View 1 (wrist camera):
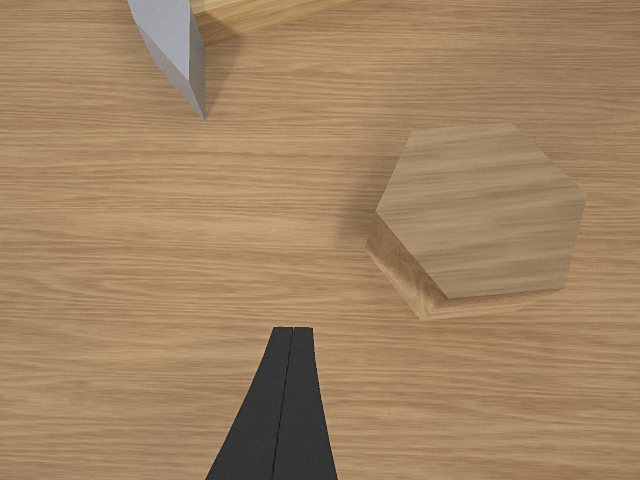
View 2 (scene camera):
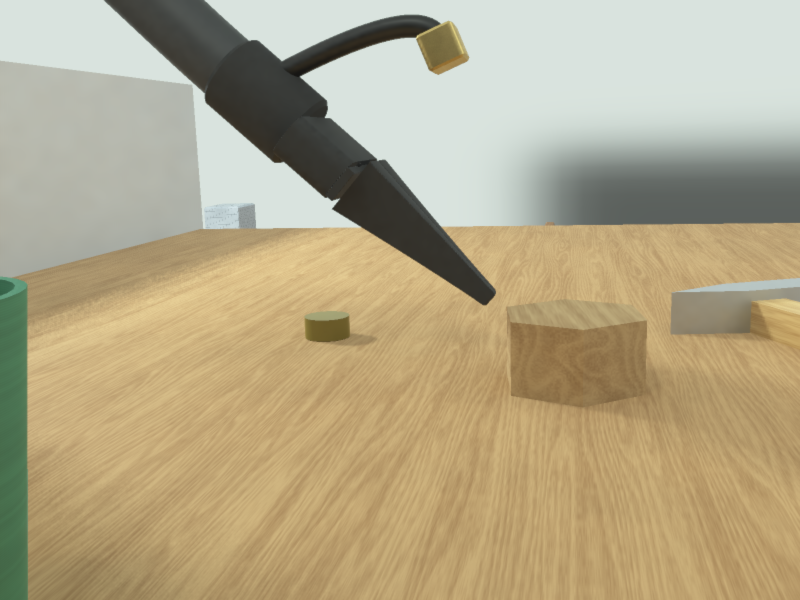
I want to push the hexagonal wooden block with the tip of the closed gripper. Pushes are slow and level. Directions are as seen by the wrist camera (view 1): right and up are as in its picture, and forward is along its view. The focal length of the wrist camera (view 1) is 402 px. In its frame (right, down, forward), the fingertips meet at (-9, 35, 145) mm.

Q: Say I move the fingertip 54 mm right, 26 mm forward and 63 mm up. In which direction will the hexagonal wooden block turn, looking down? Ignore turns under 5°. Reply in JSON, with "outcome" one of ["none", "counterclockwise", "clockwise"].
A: {"outcome": "clockwise"}

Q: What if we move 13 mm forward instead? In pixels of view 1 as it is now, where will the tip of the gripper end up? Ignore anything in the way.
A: (295, 328)

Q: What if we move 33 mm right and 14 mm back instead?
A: (391, 347)
